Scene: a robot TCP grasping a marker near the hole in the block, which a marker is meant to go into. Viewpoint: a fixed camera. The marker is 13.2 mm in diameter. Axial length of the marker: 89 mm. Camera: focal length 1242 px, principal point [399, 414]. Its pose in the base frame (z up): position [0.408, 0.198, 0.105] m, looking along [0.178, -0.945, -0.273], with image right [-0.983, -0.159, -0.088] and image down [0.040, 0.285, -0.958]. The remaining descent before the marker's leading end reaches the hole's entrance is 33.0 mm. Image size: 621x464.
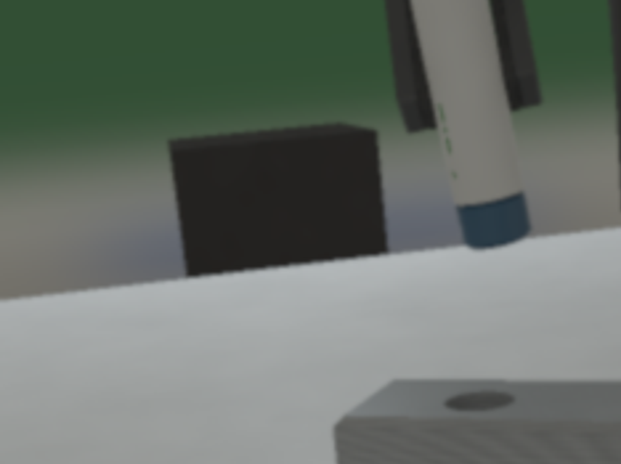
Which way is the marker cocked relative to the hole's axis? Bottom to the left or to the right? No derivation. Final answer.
Right
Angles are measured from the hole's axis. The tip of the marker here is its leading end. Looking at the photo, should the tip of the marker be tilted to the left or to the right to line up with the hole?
To the left.
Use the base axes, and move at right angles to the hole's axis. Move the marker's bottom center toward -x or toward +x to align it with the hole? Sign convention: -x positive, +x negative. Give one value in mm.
-6.7
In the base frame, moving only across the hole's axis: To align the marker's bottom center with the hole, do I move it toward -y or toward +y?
-y
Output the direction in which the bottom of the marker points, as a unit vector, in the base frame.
[-0.13, -0.06, -0.99]
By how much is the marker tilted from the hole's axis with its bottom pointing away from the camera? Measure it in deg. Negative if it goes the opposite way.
3
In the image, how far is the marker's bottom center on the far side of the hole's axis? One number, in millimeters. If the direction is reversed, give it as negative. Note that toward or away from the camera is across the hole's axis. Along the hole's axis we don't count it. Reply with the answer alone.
-7.9
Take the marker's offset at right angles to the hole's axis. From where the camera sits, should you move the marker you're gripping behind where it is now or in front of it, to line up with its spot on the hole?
Behind
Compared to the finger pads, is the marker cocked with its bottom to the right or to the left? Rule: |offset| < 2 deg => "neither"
neither
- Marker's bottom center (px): [498, 241]
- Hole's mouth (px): [479, 401]
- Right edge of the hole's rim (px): [515, 398]
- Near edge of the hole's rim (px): [479, 410]
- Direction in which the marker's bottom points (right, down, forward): [0.22, 0.93, 0.31]
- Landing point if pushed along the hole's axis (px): [509, 409]
